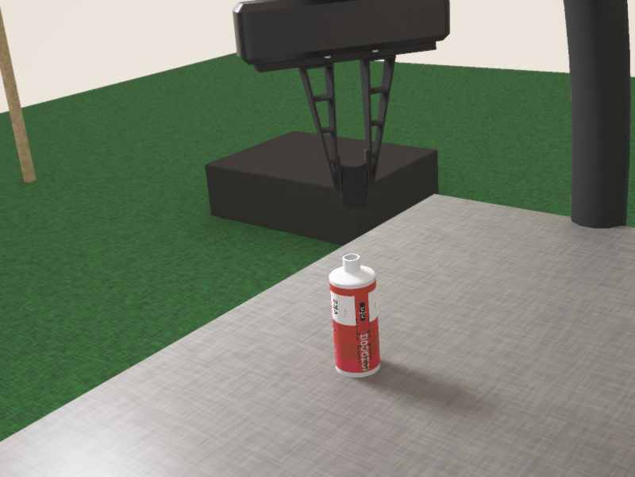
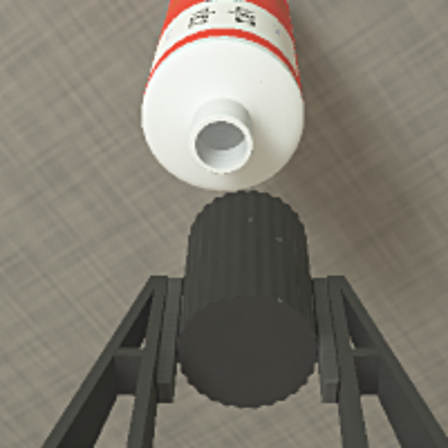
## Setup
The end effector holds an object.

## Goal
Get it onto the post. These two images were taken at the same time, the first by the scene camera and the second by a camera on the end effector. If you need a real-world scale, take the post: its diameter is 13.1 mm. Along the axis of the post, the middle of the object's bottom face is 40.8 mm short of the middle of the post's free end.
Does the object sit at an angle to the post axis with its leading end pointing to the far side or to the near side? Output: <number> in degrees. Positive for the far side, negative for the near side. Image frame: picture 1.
0
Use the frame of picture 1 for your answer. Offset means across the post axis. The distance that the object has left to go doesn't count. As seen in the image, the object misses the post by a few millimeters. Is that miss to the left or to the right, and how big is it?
To the right, 5.1 mm
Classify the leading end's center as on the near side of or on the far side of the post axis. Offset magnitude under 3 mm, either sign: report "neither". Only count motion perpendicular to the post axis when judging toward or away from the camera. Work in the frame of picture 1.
neither
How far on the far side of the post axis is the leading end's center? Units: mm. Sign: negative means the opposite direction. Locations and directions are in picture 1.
1.8
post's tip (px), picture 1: x=351, y=257
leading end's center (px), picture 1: x=354, y=204
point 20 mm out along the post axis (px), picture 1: x=349, y=232
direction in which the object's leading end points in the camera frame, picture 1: [0.07, 0.93, 0.37]
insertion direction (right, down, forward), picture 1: [0.07, 0.93, 0.37]
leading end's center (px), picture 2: x=247, y=242
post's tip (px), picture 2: x=221, y=145
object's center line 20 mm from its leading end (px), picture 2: x=247, y=307
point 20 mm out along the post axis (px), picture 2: x=218, y=188
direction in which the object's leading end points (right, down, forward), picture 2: [0.00, -0.32, 0.95]
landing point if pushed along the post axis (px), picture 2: x=247, y=144
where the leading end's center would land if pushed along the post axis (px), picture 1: x=357, y=255
